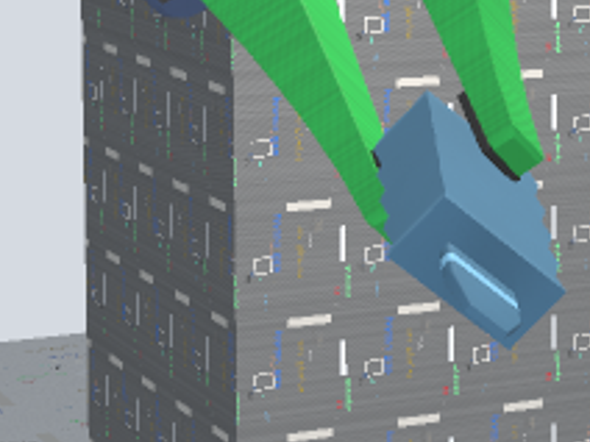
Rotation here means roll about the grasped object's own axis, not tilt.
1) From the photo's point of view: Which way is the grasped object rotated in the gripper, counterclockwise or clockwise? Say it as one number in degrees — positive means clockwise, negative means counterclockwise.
-13.4
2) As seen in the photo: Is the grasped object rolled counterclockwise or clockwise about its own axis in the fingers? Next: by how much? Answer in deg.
Counterclockwise, 13.4 degrees
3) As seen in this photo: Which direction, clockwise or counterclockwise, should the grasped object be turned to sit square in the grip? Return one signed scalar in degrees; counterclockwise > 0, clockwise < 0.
-13.4
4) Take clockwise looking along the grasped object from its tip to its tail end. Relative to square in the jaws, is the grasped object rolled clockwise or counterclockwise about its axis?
Counterclockwise
